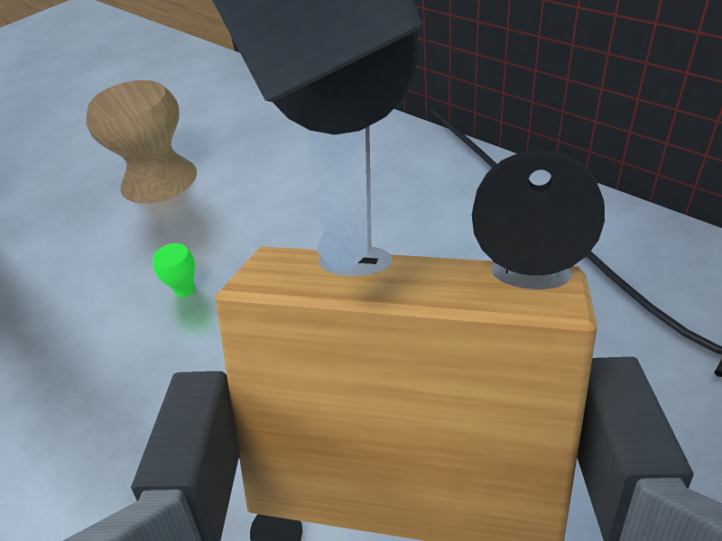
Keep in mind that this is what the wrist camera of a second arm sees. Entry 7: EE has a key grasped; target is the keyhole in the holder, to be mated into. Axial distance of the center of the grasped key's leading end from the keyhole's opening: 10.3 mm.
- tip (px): [342, 267]
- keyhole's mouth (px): [355, 260]
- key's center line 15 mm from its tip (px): [339, 173]
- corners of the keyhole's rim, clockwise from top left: [335, 255], [378, 258], [376, 264], [331, 261]
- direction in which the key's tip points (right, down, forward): [0.02, 0.93, 0.35]
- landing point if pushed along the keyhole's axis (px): [345, 323]
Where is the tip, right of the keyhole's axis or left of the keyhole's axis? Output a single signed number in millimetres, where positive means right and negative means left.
-2.3
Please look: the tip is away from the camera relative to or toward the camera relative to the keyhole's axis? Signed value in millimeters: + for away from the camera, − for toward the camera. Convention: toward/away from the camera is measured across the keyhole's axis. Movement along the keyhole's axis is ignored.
-25.0
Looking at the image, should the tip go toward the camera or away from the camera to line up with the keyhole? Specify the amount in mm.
25.0 mm away
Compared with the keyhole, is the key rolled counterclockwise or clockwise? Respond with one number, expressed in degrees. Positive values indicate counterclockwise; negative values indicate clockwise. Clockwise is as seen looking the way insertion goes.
-1
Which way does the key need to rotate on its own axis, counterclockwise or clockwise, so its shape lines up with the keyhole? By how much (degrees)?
1 degree counterclockwise
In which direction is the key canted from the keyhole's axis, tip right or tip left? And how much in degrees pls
1 degree left
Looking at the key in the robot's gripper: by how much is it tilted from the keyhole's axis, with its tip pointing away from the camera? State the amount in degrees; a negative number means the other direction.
-5
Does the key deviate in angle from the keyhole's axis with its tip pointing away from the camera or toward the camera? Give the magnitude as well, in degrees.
5 degrees toward
